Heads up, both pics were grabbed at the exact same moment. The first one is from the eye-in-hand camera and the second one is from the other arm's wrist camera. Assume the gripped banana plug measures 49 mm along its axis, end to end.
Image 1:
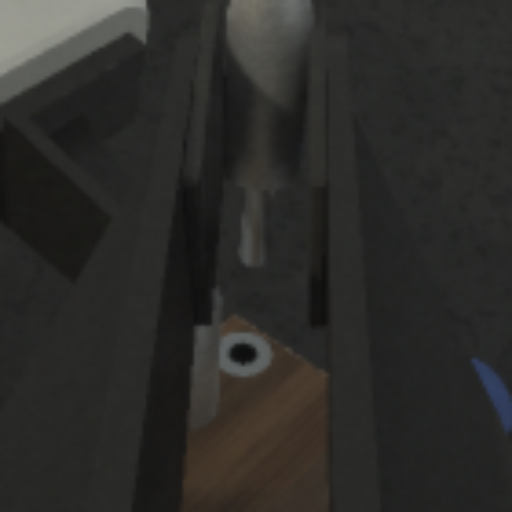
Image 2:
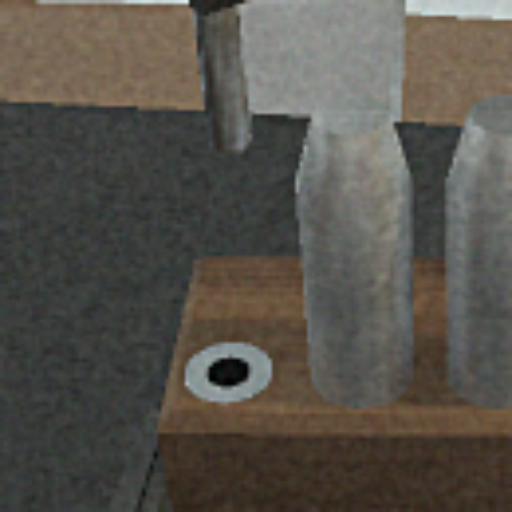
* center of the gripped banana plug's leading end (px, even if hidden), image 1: x=254, y=259
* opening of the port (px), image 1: x=242, y=353
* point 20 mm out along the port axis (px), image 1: x=247, y=268
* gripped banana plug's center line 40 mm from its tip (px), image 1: x=269, y=26
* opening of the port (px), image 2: x=228, y=372
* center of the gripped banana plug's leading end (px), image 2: x=230, y=145
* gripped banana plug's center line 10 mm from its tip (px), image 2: x=219, y=50
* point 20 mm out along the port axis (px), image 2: x=207, y=213
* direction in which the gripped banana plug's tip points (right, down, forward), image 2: [0.01, 0.80, 0.60]
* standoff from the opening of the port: 25.7 mm
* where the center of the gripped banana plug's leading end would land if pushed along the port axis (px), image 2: x=253, y=353
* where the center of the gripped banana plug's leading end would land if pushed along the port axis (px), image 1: x=247, y=371
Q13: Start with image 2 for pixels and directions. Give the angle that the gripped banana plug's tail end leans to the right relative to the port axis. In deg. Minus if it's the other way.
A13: -1
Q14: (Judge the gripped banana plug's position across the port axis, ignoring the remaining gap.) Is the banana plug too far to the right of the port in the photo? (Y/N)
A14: Y
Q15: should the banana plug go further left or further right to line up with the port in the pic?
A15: further left
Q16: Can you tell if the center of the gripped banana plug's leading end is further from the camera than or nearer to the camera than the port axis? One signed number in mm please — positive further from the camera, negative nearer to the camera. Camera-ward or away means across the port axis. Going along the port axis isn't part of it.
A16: 2.4
